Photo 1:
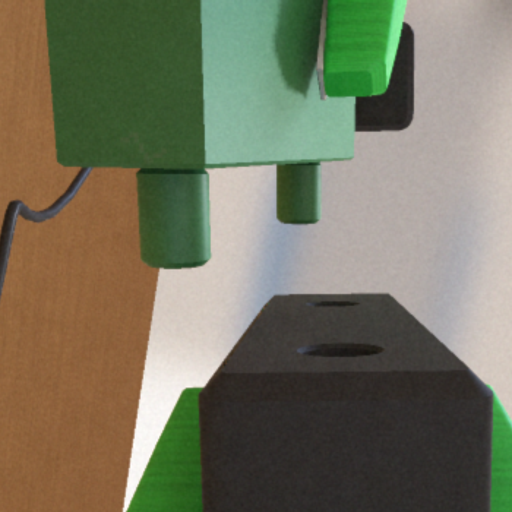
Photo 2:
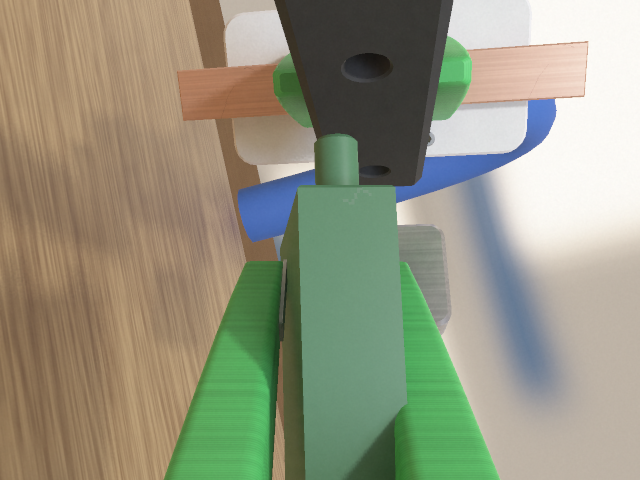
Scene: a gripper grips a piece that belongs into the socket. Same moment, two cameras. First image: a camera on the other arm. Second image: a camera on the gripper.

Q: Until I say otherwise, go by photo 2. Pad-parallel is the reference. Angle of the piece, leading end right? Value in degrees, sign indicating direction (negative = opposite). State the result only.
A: -2
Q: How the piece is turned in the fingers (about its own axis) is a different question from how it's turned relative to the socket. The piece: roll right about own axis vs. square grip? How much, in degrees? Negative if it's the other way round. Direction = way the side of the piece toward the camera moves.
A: 6
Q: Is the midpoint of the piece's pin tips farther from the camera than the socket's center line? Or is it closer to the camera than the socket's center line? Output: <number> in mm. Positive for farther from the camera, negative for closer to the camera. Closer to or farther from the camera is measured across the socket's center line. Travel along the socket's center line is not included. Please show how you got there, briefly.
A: Photo 2: leading end at (319, 178), socket at (371, 130)
Photo 1: leading end at (251, 238), socket at (335, 321)
Let g be the gap along the axis, d the offset away from photo 2's camera, and s the offset to the right in photo 2
s ≈ -9.9 mm
In photo 2 it looks 8.2 mm out along the axis: 0.9 g + 0.44 d + 0.02 s = 8.2
In photo 1 it looks 9.8 mm out along the axis: 0.99 g - 0.12 d - 0.01 s = 9.8
Solving: g = 9.7 mm, d = -0.8 mm
Final answer: -0.8
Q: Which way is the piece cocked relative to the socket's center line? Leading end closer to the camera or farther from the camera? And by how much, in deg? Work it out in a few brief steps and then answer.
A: If it were straight, the piece would be seen about 69° from end-on
It's seen about 75° from end-on
Its rear end leans 75 - 69 = 6° farther from the camera, so its leading end points closer to the camera
Final answer: 6° closer
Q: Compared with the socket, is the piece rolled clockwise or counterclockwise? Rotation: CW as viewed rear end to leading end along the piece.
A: Clockwise
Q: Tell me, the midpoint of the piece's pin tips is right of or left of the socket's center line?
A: Left
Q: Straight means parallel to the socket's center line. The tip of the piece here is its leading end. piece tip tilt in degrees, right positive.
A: -2
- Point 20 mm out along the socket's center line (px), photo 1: (334, 146)
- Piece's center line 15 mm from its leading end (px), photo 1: (249, 105)
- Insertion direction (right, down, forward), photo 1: [0.01, 0.99, 0.16]
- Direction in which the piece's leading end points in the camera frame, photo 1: [-0.01, 0.97, 0.26]
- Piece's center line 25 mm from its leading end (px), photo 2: (323, 313)
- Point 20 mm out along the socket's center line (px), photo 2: (373, 232)
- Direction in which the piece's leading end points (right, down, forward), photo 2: [-0.03, -0.99, 0.14]
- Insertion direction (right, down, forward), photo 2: [0.00, -0.97, 0.24]
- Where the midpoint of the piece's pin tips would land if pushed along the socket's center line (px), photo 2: (319, 130)
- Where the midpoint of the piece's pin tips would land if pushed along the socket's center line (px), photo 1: (253, 320)
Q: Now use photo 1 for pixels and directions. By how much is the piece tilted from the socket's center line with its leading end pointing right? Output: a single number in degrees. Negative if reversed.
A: -1
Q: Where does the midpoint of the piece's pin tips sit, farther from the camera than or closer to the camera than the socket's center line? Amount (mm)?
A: 1.8 mm farther
